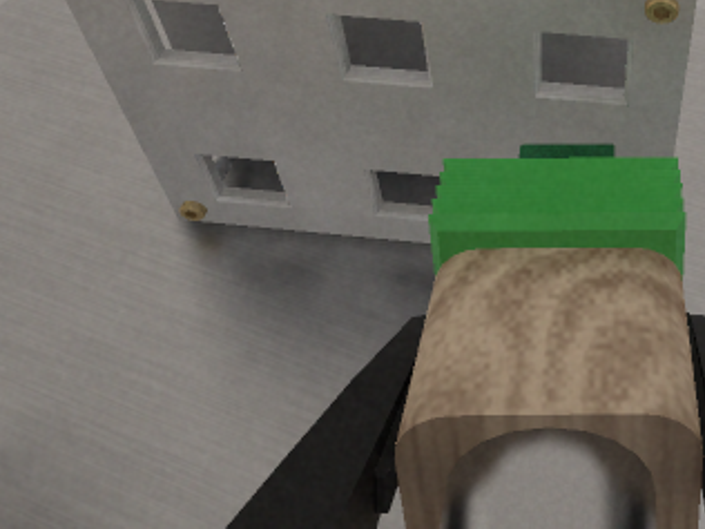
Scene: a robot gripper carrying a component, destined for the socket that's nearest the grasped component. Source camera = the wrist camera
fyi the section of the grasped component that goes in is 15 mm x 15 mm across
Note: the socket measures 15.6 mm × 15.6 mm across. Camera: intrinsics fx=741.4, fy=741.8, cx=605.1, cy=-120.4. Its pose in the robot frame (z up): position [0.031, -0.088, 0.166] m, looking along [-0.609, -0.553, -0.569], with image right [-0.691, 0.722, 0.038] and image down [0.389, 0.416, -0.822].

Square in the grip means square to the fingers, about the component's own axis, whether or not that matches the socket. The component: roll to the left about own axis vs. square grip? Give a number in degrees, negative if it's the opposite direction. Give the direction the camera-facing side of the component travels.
0
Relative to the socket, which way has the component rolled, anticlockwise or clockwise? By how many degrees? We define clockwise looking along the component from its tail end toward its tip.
anticlockwise, 3°
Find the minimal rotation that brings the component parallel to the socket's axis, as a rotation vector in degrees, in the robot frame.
[-9, 10, -4]
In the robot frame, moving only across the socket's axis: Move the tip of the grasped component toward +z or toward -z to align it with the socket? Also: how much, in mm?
+z, 7.0 mm
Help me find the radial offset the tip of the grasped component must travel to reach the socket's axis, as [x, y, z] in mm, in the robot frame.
[-0.2, 0.2, 7.0]
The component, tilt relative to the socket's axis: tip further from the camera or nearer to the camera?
further
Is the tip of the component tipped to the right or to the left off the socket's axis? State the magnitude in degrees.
left, 3°
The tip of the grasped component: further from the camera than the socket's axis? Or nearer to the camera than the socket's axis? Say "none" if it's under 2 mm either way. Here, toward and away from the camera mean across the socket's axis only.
further
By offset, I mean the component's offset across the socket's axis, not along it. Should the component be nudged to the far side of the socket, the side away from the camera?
No
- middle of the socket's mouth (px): (581, 69)
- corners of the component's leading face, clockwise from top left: (523, 144), (612, 143), (612, 212), (526, 212)
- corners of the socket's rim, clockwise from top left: (537, 35), (628, 42), (623, 102), (538, 94)
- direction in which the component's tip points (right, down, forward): [-0.01, -0.36, 0.93]
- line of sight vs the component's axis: 43°
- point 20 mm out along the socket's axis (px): (568, 169)
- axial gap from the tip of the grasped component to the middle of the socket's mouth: 17.0 mm
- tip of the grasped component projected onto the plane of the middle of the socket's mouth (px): (579, 95)
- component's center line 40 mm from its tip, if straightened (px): (529, 479)
